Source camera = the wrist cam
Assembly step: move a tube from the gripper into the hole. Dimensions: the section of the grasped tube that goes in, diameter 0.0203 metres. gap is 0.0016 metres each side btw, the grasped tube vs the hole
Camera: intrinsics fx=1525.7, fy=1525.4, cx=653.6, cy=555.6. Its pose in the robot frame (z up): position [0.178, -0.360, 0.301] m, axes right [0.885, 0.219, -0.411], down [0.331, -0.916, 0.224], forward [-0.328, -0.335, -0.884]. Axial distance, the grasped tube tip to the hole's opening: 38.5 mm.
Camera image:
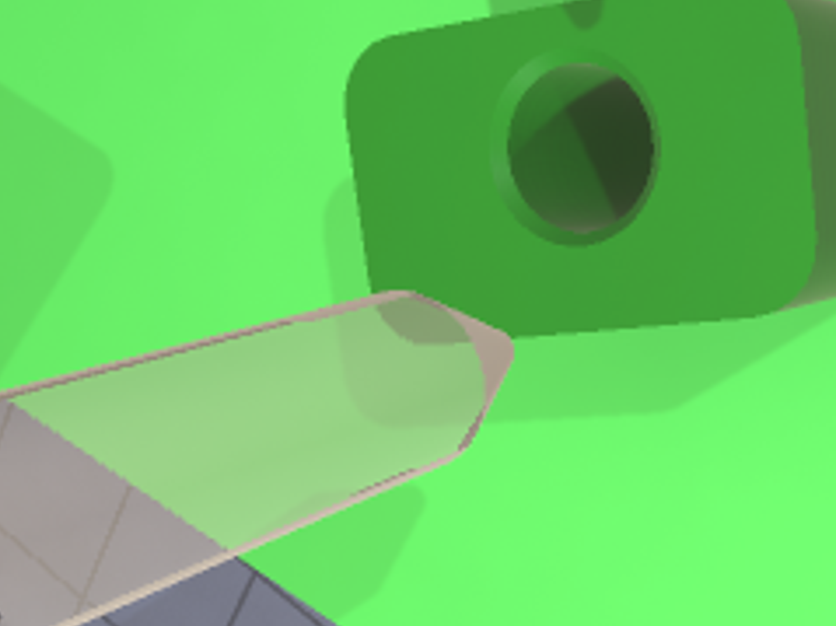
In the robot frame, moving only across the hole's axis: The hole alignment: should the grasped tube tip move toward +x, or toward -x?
-x
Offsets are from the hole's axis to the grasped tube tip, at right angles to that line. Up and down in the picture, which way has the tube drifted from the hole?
Down
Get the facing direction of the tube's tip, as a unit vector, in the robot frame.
[0.03, 0.09, -1.00]
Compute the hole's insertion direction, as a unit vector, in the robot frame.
[0.00, 0.00, -1.00]
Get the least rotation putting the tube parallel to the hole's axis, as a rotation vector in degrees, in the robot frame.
[-5, 2, 0]
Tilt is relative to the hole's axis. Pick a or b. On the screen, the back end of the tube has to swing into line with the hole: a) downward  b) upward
b
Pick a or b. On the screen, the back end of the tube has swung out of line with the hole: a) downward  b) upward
a
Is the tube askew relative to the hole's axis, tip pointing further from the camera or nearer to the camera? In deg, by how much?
3° nearer
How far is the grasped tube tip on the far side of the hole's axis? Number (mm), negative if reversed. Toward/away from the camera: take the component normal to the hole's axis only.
-6.8
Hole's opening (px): [572, 148]
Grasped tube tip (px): [497, 350]
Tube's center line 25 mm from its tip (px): [371, 393]
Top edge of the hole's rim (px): [564, 62]
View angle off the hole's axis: 27°
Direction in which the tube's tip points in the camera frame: [0.46, -0.30, 0.84]
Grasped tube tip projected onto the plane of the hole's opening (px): [631, 322]
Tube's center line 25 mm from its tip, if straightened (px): [380, 374]
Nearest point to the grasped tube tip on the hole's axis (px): [426, 144]
